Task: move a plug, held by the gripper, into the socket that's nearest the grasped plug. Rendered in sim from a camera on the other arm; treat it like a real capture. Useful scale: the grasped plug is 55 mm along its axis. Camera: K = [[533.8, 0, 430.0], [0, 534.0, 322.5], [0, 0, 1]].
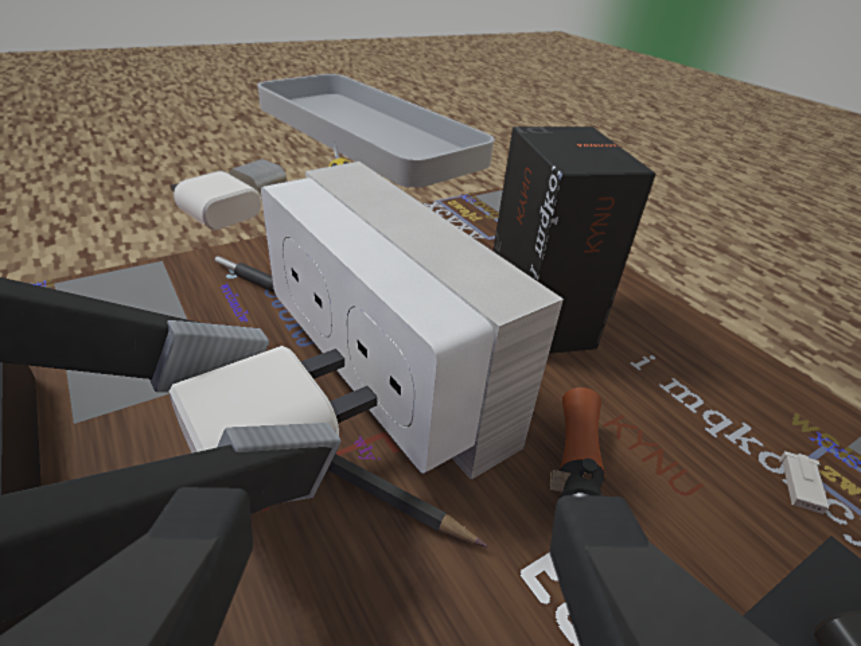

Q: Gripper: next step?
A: It's lined up and straight, so push it straight in.
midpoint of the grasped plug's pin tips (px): [356, 375]
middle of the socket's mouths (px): [378, 366]
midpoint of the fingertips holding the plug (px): [284, 405]
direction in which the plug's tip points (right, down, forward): [0.81, -0.31, 0.50]
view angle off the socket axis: 67°
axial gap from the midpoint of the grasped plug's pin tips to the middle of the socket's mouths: 8.5 mm
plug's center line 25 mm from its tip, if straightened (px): [287, 403]
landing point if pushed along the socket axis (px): [378, 366]
